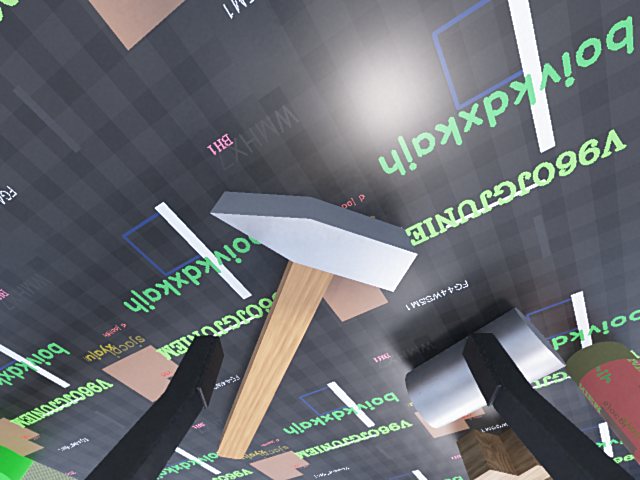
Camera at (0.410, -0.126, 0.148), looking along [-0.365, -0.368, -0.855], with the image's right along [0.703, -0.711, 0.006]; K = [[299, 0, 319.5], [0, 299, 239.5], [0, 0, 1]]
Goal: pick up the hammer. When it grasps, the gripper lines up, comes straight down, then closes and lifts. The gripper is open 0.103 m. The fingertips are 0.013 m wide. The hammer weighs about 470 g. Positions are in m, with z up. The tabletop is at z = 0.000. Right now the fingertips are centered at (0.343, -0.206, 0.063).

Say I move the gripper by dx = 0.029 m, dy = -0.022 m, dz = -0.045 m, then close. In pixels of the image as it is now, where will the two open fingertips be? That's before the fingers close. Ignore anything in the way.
(310, 270) and (499, 269)

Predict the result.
A finger hits the hammer on the way in.
